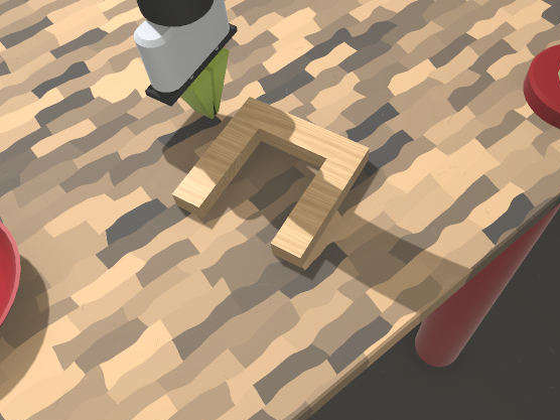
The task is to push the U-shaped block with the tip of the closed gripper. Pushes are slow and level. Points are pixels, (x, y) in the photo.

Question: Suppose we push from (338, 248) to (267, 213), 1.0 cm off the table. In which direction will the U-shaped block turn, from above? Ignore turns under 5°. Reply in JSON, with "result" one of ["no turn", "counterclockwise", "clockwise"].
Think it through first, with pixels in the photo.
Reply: In the photo, it goes mostly left.
The center of mass is at (279, 167).
The push's line passes below the center of mass.
Pushing left, below the center of mass, turns it clockwise.
Answer: {"result": "clockwise"}
